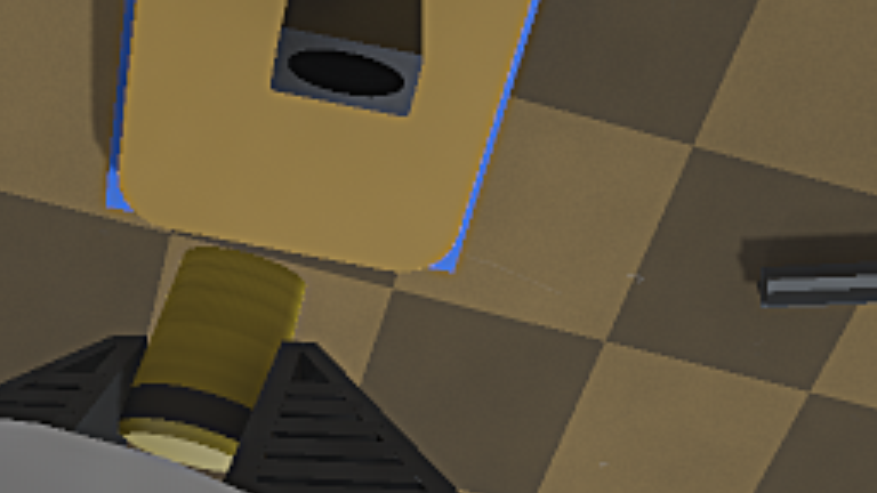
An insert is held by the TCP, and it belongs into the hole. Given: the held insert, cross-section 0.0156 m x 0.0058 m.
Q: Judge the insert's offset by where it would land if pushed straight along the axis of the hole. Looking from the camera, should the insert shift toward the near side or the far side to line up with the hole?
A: Near side

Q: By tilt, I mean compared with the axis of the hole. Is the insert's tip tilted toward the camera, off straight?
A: Yes.

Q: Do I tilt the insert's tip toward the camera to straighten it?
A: No.

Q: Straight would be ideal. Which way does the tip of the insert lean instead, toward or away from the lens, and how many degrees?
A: Toward the lens, 2°

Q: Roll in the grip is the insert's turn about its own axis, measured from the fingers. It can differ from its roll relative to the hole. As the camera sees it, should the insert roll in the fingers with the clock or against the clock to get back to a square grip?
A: against the clock

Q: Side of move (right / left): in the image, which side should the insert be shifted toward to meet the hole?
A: Right

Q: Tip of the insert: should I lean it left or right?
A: Left.
